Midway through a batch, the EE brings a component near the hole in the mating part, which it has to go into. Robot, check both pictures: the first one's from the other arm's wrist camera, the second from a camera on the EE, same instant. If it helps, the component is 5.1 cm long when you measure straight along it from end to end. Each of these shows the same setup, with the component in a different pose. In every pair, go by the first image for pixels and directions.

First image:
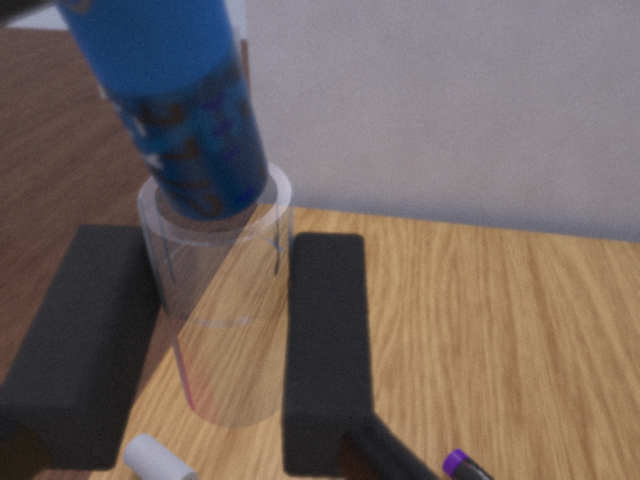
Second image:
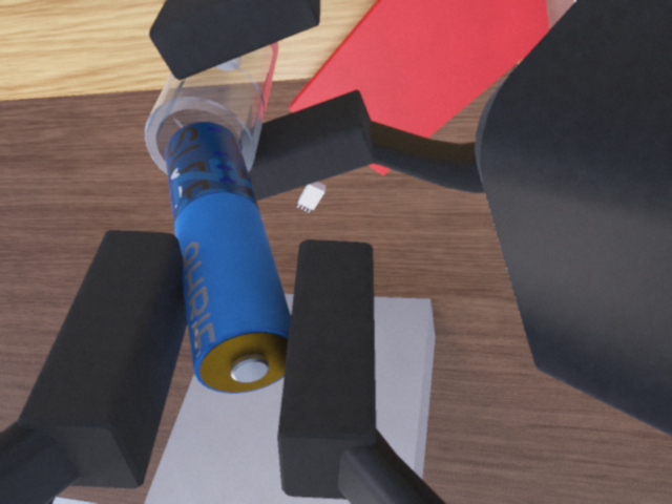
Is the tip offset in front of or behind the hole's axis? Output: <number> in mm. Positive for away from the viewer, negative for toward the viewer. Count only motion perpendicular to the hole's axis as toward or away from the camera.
-2.2

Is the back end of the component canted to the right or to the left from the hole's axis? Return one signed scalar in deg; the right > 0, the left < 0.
-10

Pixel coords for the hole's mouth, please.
(216, 192)

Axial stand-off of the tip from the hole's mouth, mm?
4.0 mm

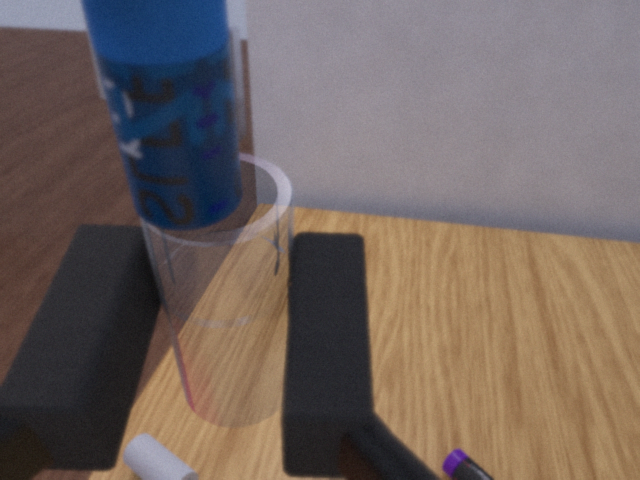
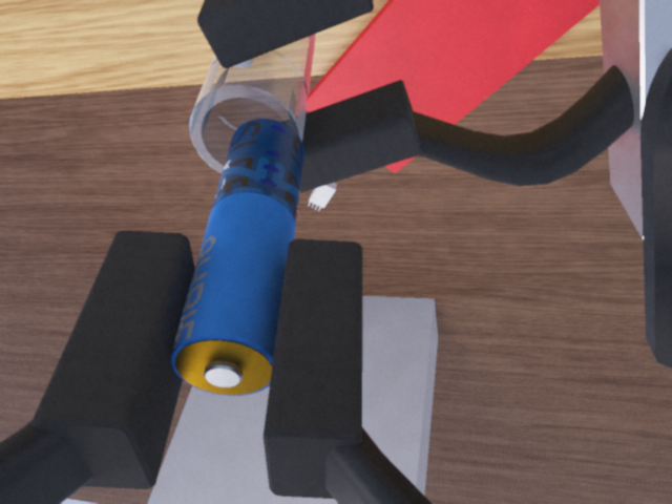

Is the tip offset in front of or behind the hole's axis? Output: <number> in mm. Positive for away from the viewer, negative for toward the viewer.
-2.6

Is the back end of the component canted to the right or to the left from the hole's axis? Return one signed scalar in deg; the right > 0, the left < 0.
0

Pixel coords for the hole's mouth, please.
(216, 192)

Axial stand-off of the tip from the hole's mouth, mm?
1.6 mm

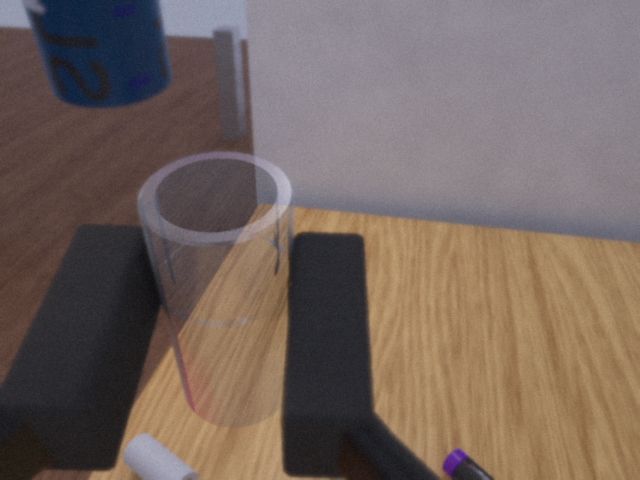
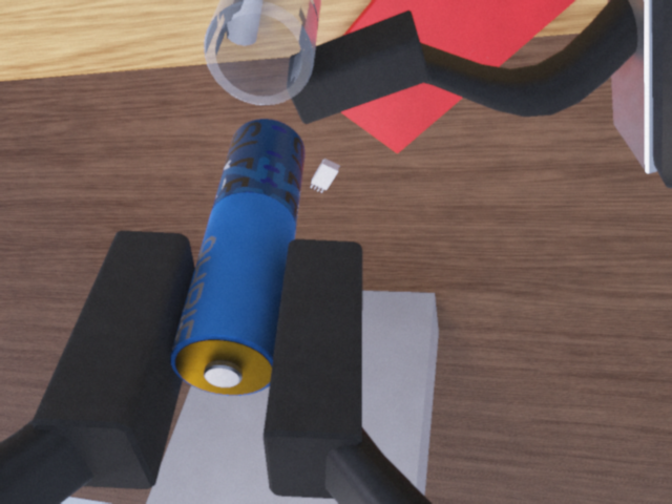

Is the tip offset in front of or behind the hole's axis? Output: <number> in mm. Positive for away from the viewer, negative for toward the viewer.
4.9

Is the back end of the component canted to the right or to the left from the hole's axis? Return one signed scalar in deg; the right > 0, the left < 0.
0

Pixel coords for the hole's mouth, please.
(216, 192)

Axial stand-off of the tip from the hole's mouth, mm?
15.4 mm

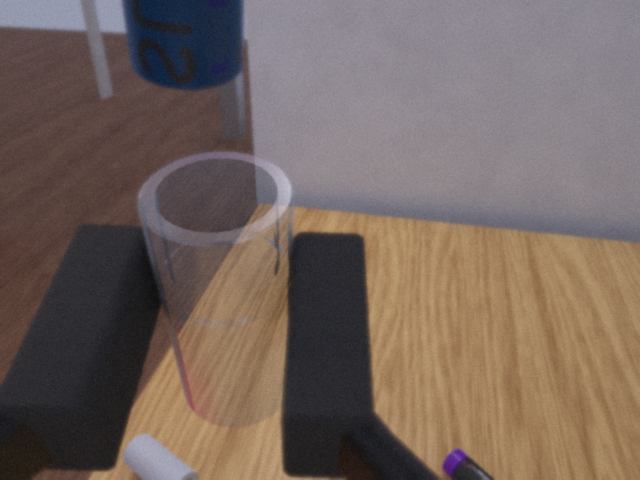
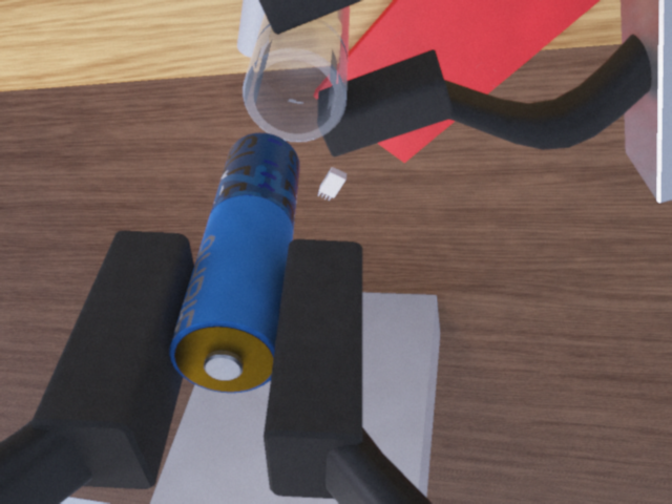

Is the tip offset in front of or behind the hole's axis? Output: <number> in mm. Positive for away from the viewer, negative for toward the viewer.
7.2

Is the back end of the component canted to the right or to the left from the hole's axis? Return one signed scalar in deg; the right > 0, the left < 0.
4

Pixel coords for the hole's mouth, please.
(216, 192)

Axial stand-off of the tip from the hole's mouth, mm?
15.9 mm

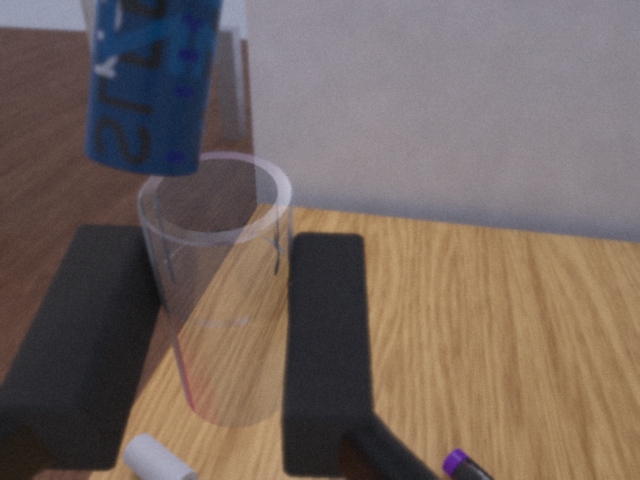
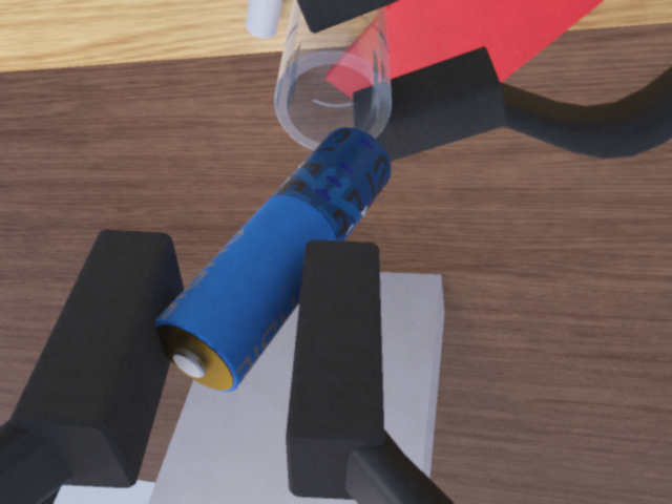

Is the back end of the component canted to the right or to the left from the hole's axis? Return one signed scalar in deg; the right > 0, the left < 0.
17

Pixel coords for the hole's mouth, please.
(216, 192)

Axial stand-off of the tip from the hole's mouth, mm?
5.8 mm
